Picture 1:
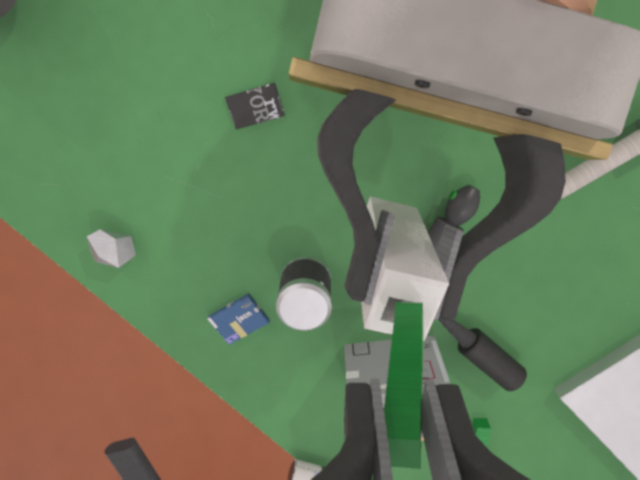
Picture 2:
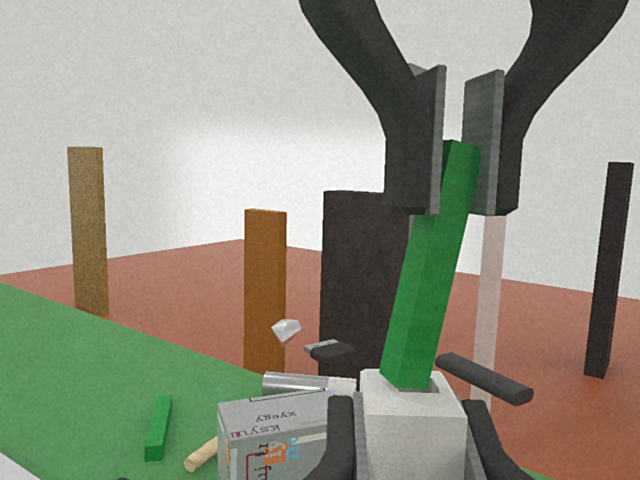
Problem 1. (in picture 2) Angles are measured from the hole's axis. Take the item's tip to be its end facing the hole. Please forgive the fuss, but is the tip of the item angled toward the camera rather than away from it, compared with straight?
Yes

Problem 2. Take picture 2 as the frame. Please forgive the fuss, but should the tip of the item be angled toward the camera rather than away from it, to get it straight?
No

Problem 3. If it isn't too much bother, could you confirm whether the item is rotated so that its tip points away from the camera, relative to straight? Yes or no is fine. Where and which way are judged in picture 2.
No

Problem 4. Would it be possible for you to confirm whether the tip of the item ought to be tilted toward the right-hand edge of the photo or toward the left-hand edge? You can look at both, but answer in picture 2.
It ought to be tilted toward the right-hand edge.

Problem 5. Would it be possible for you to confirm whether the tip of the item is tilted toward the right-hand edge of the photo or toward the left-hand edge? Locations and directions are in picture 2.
It is tilted toward the left-hand edge.

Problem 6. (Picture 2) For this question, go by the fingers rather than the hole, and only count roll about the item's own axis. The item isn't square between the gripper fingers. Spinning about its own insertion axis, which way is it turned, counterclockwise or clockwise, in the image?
counterclockwise

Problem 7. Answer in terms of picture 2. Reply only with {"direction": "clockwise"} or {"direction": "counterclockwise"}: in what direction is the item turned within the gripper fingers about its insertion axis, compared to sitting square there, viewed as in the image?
{"direction": "counterclockwise"}

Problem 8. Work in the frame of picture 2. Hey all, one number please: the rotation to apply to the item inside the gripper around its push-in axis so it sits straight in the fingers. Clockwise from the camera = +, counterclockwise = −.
7°

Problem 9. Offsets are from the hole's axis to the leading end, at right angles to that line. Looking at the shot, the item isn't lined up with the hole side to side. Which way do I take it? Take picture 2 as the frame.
Right

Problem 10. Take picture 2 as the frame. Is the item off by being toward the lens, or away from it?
Toward the lens, 2 mm.

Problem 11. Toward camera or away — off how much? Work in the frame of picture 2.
2 mm toward the camera.

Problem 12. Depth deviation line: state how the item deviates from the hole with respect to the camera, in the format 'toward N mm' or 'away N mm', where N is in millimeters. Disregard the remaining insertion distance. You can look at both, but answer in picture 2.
toward 2 mm

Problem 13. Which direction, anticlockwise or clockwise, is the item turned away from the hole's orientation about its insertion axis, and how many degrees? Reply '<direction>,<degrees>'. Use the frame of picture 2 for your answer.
anticlockwise,21
